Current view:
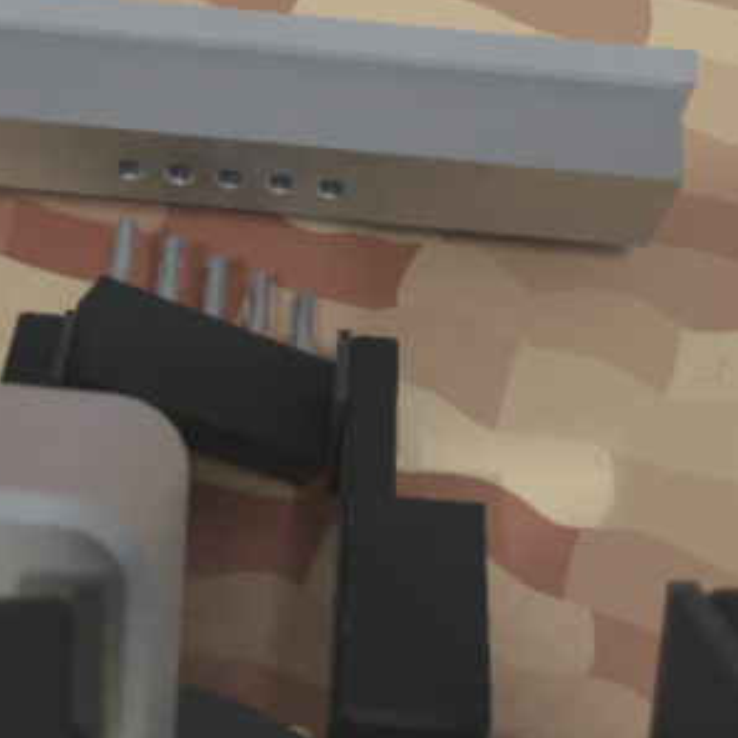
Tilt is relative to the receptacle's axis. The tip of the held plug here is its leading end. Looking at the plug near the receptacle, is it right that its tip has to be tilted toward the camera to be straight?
Yes

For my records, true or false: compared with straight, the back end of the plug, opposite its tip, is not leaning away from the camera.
True

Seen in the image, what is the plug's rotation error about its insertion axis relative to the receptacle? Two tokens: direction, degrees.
clockwise 26

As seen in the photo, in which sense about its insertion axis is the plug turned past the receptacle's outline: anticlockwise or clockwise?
clockwise

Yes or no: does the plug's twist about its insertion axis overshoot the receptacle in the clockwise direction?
Yes

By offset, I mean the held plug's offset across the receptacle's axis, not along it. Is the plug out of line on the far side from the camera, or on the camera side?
On the far side from the camera, 5.8 mm.

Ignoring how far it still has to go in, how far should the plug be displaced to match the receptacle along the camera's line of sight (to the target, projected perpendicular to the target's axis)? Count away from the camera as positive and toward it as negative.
-5.8 mm

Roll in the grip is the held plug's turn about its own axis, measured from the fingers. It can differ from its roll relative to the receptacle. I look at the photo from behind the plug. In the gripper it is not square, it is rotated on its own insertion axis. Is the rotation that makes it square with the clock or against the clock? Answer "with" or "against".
against
